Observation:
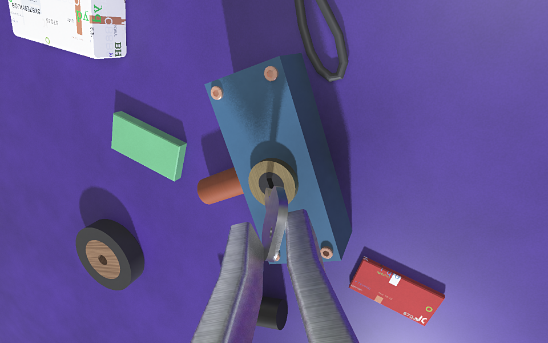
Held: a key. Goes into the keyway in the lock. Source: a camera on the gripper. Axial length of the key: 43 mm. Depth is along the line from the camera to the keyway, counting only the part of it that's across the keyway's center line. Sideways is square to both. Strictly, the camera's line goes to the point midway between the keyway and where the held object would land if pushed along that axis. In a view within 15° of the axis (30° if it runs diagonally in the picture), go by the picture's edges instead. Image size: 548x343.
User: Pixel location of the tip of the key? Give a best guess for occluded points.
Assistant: [268, 190]
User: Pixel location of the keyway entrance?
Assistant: [271, 185]
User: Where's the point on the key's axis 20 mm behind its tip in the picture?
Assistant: [271, 209]
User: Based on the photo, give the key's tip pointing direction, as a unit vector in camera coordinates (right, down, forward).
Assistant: [-0.09, -0.34, 0.94]
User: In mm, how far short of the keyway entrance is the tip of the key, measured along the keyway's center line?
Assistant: 2.4 mm
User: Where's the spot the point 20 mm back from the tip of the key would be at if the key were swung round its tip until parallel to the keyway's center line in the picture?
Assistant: [247, 209]
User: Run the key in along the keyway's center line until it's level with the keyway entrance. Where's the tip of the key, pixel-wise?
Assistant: [270, 188]
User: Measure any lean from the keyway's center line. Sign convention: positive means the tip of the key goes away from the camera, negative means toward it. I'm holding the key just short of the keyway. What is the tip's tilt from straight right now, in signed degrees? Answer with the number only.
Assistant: 21
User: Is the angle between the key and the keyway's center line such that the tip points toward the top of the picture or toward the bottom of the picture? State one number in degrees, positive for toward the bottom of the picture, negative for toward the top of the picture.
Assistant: -19
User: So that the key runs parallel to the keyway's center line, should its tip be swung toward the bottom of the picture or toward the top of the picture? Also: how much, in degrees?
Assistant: 19° down
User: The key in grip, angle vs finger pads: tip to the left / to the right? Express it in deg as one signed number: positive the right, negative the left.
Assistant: -11
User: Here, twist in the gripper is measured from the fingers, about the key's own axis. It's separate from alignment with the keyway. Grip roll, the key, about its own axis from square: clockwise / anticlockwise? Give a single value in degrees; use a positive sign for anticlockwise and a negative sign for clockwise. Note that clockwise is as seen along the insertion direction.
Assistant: -31
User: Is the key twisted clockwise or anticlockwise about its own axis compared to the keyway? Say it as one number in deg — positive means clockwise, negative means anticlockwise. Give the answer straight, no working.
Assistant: 32
